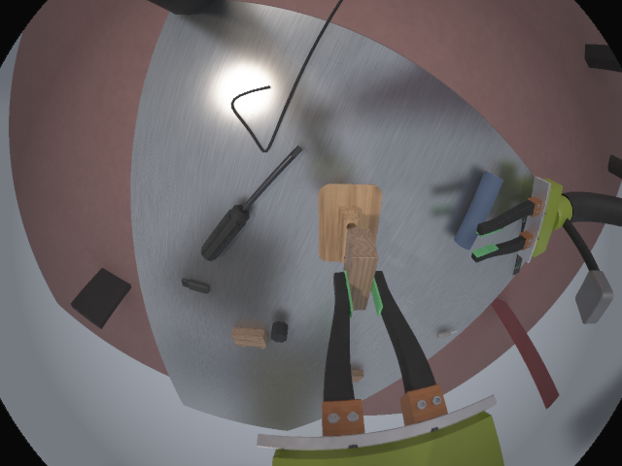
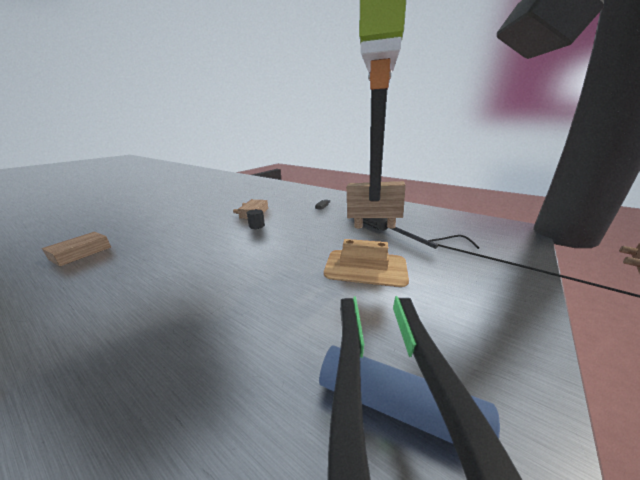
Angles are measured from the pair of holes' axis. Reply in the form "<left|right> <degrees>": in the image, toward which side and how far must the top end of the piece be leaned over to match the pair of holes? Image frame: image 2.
right 5

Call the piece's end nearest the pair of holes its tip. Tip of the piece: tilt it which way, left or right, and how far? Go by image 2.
5° to the left

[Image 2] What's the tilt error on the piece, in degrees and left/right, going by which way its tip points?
5° right

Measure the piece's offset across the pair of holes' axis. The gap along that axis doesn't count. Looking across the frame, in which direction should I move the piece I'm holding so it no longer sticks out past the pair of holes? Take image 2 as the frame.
To the left.

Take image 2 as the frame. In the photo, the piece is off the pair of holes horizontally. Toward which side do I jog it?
The left side

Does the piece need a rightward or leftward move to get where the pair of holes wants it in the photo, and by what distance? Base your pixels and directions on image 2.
Leftward, 7.7 mm
